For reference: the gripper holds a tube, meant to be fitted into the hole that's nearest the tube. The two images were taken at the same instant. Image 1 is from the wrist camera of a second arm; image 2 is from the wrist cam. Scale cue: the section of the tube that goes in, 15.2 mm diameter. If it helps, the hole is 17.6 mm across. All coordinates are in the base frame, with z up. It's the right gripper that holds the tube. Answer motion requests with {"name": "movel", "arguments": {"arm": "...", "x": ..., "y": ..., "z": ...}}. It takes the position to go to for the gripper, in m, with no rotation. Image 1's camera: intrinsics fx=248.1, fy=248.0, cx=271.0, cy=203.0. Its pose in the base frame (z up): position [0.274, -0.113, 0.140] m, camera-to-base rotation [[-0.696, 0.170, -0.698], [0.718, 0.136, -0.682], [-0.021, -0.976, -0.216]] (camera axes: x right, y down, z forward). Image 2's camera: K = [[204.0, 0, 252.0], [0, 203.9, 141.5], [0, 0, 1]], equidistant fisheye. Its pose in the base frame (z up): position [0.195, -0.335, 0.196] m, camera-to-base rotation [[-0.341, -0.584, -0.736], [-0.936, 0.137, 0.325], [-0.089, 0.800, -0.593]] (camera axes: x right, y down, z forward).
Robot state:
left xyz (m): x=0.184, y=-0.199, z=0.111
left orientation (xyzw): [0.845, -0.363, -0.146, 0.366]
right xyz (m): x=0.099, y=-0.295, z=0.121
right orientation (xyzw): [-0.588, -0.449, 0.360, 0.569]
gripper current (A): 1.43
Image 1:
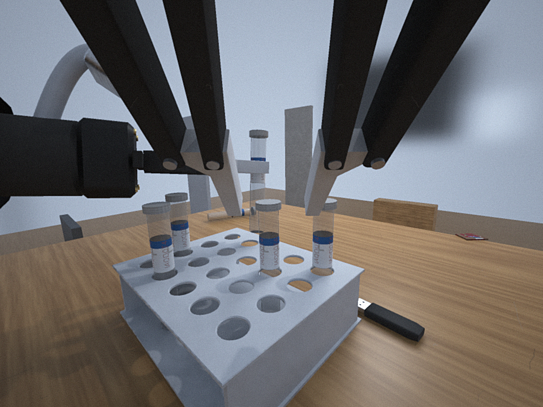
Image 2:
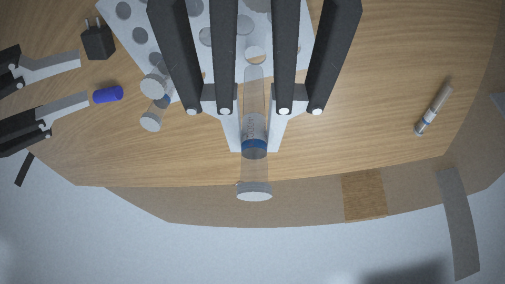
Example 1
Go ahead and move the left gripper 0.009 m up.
{"name": "movel", "arguments": {"arm": "left", "x": 0.184, "y": -0.199, "z": 0.120}}
